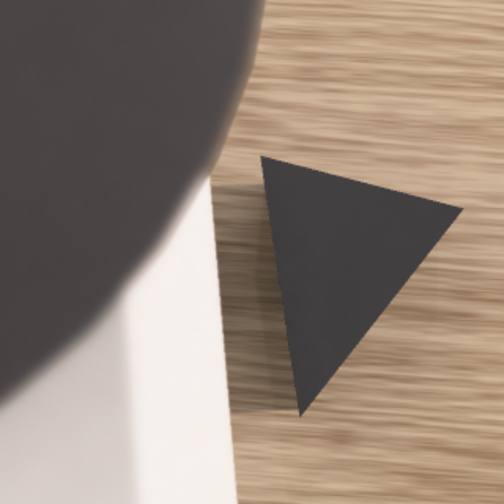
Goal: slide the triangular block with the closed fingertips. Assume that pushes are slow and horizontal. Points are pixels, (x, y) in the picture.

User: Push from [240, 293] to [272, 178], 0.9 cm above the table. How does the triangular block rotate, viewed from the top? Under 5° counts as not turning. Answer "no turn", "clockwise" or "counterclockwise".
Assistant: clockwise
